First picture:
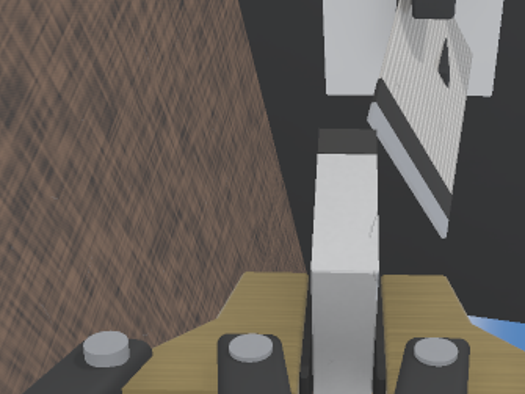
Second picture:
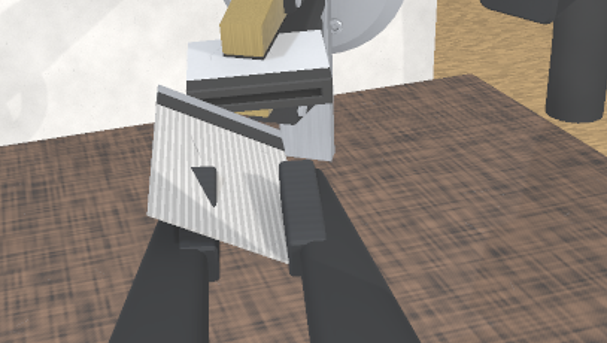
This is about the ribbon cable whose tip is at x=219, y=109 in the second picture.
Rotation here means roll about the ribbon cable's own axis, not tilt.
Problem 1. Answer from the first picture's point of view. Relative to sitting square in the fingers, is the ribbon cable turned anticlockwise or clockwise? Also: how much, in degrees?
27.4° anticlockwise
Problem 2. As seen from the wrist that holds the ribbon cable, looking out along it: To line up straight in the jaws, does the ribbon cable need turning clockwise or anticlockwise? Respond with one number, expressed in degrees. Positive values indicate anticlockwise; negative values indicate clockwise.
27.4
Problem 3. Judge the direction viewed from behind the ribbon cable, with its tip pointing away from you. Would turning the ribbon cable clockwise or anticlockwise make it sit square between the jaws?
anticlockwise
